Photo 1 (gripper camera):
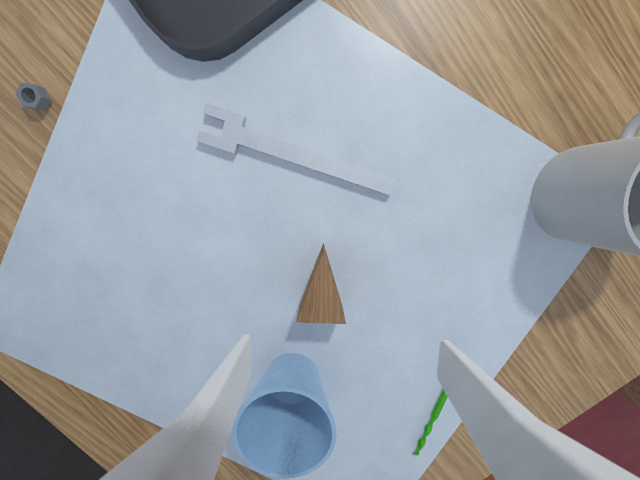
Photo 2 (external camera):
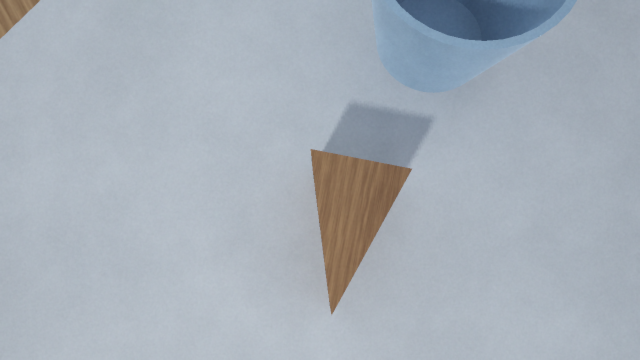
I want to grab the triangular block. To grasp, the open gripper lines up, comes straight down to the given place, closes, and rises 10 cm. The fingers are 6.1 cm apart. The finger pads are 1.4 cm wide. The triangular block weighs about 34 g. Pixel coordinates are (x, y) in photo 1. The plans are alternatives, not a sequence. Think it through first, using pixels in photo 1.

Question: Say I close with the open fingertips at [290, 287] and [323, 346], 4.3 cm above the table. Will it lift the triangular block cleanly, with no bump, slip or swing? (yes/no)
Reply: Way in: clear.
Between the pads: nothing. They close 0.4 cm short of it.
Answer: no

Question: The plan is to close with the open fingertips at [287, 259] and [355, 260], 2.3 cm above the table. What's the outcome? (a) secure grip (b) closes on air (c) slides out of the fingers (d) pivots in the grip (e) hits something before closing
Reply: Way in: clear.
The fingers overlap it by 1.7 cm from their tips.
Width at the pads: 1.2 cm
Once gripped, the pads press on it about 20° from head-on.
Weight: about 34 g
Center of mass: [321, 291], 3.1 cm horizontally from the middle of where it's gripped
The pads can hold that.
Answer: a

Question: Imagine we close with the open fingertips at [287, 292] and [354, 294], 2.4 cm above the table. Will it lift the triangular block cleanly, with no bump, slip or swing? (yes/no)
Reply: Way in: clear.
The fingers overlap it by 1.6 cm from their tips.
Width at the pads: 3.3 cm
Once gripped, the pads press on it about 20° from head-on.
Weight: about 34 g
Center of mass: [321, 291], 0.1 cm horizontally from the middle of where it's gripped
The pads can hold that.
Answer: yes

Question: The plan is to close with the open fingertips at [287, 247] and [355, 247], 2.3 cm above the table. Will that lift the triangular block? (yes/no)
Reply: Way in: clear.
The fingers overlap it by 1.7 cm from their tips.
Width at the pads: 0.4 cm
Once gripped, the pads press on it about 20° from head-on.
Weight: about 34 g
Center of mass: [321, 291], 4.0 cm horizontally from the middle of where it's gripped
The pads can hold that.
Answer: yes

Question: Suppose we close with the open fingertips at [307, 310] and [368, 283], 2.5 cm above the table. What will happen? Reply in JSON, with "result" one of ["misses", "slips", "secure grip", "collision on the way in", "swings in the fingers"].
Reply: Way in: a finger hits the triangular block at [304, 311].
Answer: {"result": "collision on the way in"}

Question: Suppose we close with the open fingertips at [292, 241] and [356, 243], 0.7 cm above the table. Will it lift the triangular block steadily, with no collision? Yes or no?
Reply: Way in: clear.
The fingers overlap it by 3.2 cm from their tips.
Width at the pads: 0.4 cm
Once gripped, the pads press on it about 20° from head-on.
Weight: about 34 g
Center of mass: [321, 291], 4.1 cm horizontally from the middle of where it's gripped
The pads can hold that.
Answer: Yes

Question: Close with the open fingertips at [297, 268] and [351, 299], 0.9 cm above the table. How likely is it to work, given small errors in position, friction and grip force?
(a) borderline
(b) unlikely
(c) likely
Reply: Way in: clear.
The fingers overlap it by 3.1 cm from their tips.
Width at the pads: 3.6 cm
Once gripped, the pads press on it about 20° from head-on.
Weight: about 34 g
Center of mass: [321, 291], 0.5 cm horizontally from the middle of where it's gripped
The pads can hold that.
Answer: c

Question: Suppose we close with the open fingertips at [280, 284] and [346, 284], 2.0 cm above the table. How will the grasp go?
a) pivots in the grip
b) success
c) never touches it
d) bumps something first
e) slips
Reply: Way in: clear.
The fingers overlap it by 1.9 cm from their tips.
Width at the pads: 2.8 cm
Once gripped, the pads press on it about 20° from head-on.
Weight: about 34 g
Center of mass: [321, 291], 0.7 cm horizontally from the middle of where it's gripped
The pads can hold that.
Answer: b
